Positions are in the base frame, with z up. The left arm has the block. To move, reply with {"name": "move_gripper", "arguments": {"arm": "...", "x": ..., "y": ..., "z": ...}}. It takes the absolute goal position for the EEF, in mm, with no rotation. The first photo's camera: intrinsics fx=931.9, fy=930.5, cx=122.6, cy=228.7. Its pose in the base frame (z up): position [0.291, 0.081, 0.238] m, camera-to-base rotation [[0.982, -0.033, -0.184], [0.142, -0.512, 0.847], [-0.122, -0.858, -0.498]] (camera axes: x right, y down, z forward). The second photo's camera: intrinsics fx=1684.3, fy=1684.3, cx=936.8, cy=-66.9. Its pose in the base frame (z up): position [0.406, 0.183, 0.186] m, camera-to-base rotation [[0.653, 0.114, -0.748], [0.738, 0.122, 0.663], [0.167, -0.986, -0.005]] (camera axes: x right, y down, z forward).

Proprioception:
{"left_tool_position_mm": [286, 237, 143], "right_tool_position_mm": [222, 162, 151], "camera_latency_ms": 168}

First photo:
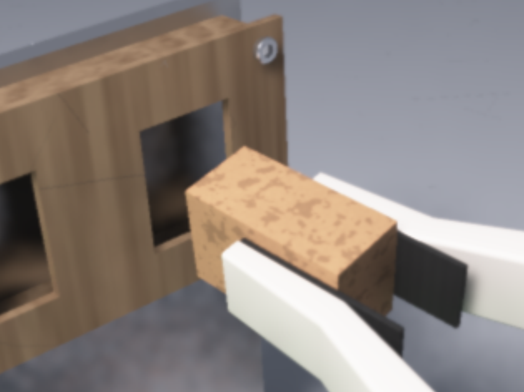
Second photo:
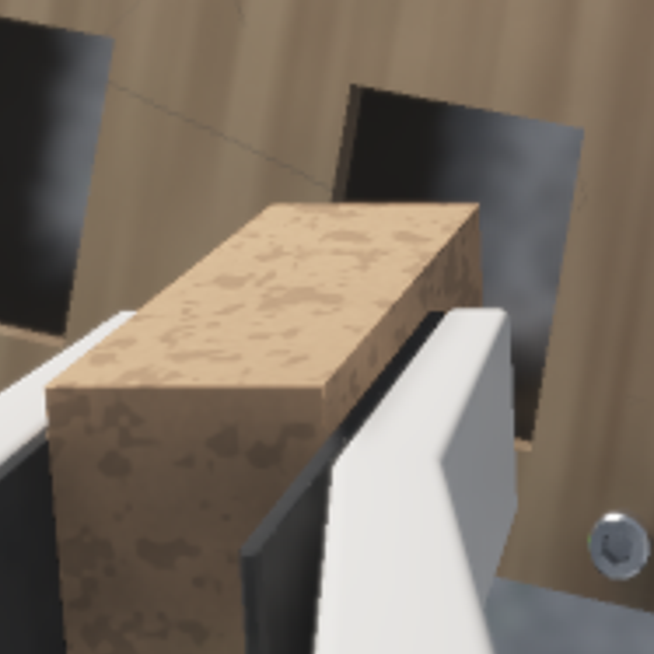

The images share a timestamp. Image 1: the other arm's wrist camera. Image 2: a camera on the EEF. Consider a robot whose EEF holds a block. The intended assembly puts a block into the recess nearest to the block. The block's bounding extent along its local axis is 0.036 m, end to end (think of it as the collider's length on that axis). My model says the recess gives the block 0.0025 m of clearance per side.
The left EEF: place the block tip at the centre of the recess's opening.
{"name": "move_gripper", "arguments": {"arm": "left", "x": 280, "y": 244, "z": 148}}
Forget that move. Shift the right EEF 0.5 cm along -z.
{"name": "move_gripper", "arguments": {"arm": "right", "x": 222, "y": 162, "z": 146}}
